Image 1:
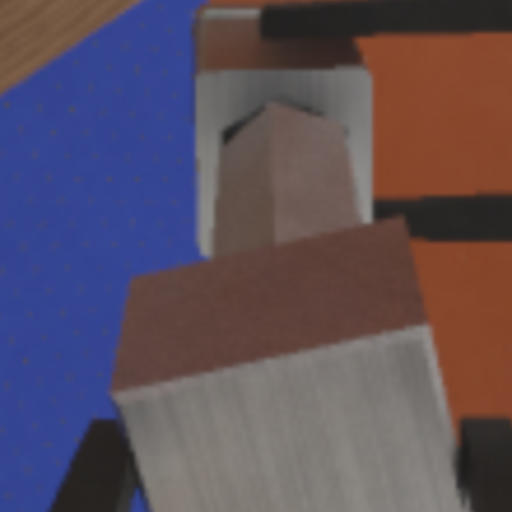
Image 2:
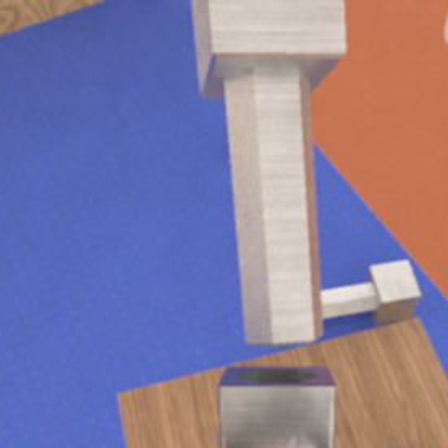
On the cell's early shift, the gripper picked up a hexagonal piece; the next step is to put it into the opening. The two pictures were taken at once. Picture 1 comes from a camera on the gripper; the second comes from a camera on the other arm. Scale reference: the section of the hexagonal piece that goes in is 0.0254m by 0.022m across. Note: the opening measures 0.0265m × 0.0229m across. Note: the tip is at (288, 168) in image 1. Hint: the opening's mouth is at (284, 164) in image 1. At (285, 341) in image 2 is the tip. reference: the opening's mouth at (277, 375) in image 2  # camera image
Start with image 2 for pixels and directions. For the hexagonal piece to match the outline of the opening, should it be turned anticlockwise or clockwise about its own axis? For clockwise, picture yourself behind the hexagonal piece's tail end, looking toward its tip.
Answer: Clockwise
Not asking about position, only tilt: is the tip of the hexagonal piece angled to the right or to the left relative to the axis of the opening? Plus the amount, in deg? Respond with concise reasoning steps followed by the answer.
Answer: Tip at (285, 341)
50 mm back along its center line: (273, 175)
If it were straight, that would be at (285, 174)
The difference has a component of 11.9 px to the left
At about 3.35 px/mm, that's 11.9 / 3.35 = 3.6 mm
Its tail end leans asin(3.6 / 50) = 4° that way, so its tip points to the right
Final answer: Right, 4 degrees
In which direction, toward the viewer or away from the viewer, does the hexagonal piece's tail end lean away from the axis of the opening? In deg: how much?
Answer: Away, 1 degree
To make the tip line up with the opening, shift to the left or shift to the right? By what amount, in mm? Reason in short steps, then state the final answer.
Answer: Tip at (285, 341), opening at (277, 375)
Gap along the axis ≈ 11.2 mm
Pushed straight in, it lands at (285, 375)
Its miss has a component of 7.9 px to the right
Scale that way ≈ 3.1 px/mm
Offset = 7.9 / 3.1 = 2.5 mm
Final answer: Left, 2.5 mm
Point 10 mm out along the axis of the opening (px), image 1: (286, 180)
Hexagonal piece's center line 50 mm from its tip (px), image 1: (294, 283)
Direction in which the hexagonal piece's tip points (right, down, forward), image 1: [0.01, -0.34, 0.94]
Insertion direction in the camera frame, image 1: [-0.01, -0.28, 0.96]
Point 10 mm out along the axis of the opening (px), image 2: (277, 344)
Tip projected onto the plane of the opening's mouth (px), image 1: (285, 151)
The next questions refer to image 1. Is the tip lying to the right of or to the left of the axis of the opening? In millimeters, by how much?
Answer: Right, 0.6 mm
